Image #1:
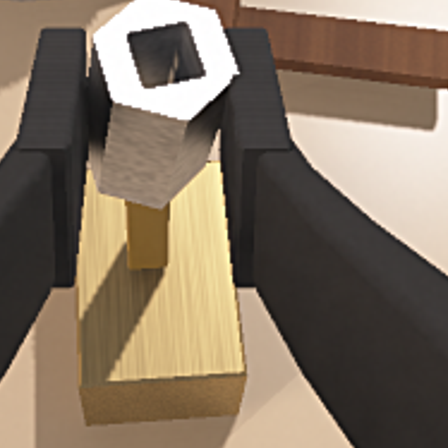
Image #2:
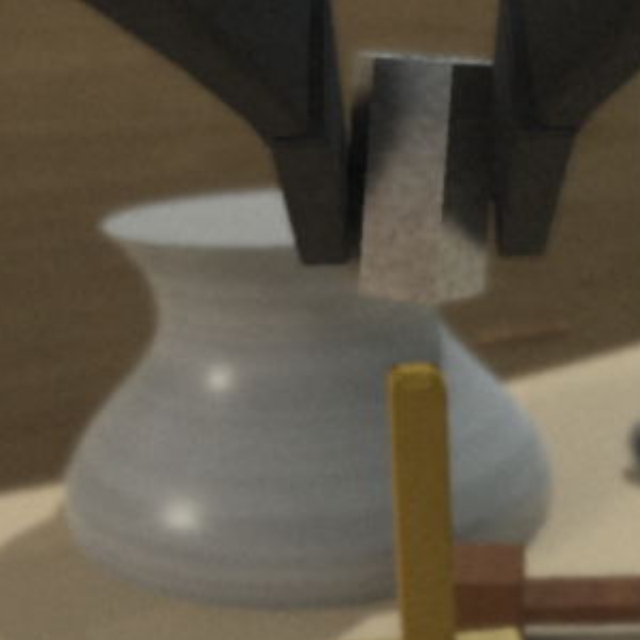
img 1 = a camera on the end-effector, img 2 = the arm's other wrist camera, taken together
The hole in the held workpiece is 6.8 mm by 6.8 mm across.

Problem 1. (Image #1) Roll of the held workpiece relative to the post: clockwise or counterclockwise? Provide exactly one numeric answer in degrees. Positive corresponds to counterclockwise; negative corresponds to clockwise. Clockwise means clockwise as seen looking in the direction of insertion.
13
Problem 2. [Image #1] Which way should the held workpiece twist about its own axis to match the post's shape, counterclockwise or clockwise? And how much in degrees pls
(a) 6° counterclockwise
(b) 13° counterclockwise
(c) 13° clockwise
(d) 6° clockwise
c
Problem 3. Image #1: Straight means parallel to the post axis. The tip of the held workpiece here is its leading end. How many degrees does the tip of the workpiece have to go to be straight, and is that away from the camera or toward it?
2°, toward the camera
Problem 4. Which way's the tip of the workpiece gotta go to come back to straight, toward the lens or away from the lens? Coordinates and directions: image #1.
Toward
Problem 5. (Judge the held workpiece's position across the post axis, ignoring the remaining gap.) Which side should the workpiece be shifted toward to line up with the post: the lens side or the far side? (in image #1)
the far side
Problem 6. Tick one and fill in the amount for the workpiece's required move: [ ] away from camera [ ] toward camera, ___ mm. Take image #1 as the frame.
Away from camera, 10 mm
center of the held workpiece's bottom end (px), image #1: (142, 152)
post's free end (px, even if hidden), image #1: (145, 123)
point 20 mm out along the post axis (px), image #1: (144, 40)
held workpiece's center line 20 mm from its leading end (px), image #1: (162, 69)
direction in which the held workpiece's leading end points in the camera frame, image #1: [-0.11, 0.52, 0.85]
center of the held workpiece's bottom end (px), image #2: (410, 285)
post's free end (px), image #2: (415, 368)
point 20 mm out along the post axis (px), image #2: (408, 192)
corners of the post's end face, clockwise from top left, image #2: (391, 363), (436, 360), (441, 373), (394, 376)
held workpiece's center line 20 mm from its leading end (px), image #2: (424, 88)
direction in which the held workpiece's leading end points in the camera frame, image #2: [-0.07, 0.99, 0.10]
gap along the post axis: 12 mm
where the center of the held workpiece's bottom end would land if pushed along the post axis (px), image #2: (415, 396)
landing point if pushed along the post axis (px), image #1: (143, 195)
